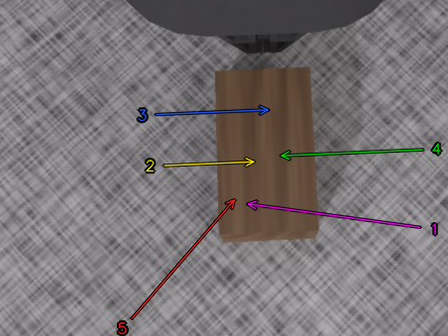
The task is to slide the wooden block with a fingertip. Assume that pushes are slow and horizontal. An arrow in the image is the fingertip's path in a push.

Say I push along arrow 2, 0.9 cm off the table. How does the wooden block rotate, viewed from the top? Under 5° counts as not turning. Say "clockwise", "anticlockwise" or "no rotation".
no rotation
